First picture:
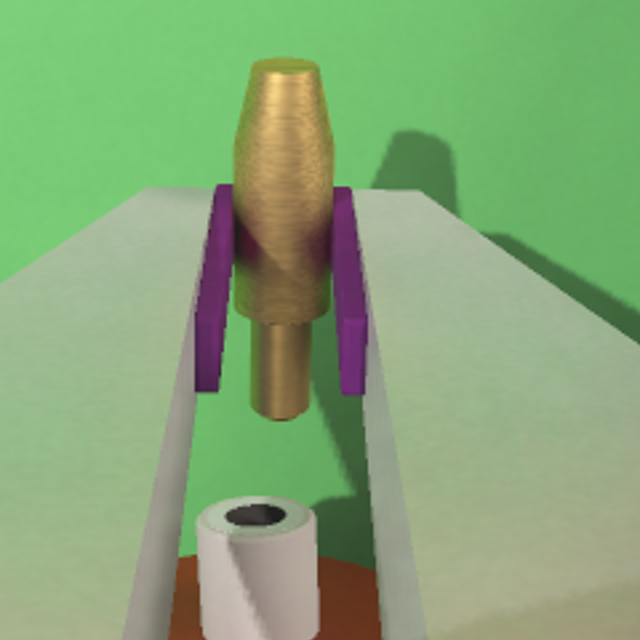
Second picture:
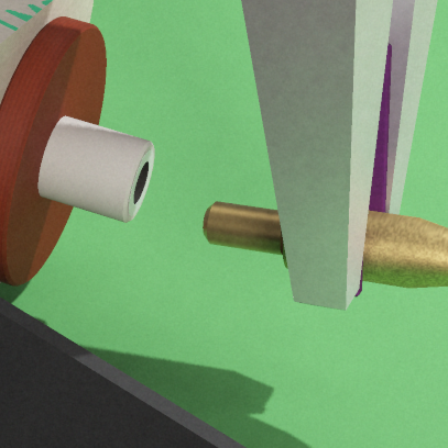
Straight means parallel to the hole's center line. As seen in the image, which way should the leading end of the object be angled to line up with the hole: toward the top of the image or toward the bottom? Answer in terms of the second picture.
top
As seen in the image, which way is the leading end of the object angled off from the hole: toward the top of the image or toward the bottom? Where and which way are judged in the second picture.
bottom
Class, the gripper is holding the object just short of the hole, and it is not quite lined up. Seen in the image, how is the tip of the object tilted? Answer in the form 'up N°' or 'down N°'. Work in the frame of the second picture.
down 8°
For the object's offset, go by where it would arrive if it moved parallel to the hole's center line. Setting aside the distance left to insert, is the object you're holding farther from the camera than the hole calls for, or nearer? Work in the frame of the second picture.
Nearer
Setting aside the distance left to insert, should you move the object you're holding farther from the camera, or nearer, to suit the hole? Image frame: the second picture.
Farther
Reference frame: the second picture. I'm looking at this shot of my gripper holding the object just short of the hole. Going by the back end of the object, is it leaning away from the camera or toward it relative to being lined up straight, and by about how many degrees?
Toward the camera, 8°
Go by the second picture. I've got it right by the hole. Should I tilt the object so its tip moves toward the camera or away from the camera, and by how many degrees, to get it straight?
Tip toward the camera, 8°
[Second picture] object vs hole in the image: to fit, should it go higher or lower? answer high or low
high
